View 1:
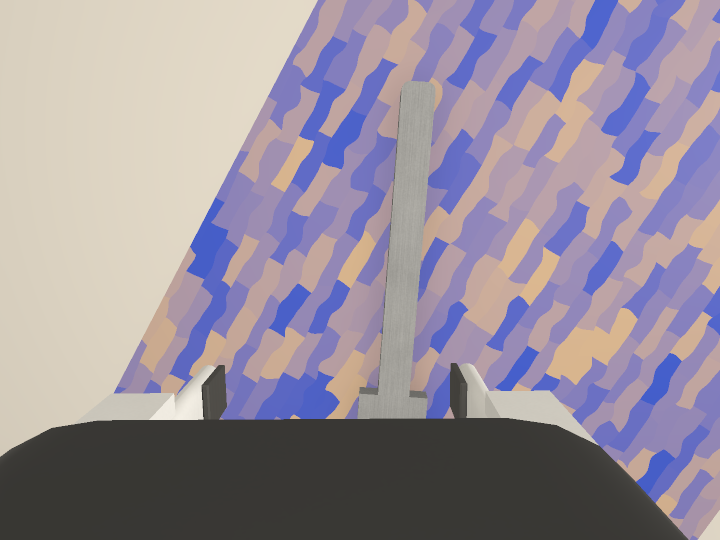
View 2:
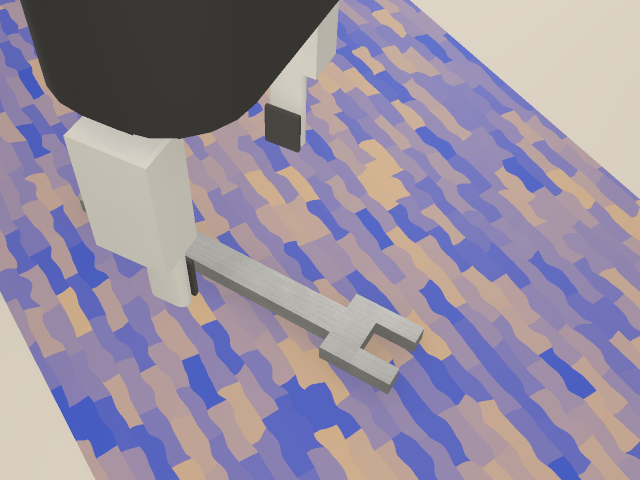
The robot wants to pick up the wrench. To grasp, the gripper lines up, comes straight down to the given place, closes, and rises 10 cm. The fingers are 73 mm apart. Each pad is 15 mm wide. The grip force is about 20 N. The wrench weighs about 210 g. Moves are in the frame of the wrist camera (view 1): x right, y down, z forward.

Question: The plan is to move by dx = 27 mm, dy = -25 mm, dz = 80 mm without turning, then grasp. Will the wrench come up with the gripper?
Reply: Yes

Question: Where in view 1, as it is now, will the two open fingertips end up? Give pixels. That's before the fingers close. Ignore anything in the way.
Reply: (324, 297) and (477, 296)

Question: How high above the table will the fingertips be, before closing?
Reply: 4 mm

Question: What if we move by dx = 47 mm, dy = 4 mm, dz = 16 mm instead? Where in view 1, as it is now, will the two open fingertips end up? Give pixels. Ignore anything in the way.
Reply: (368, 388) and (574, 387)
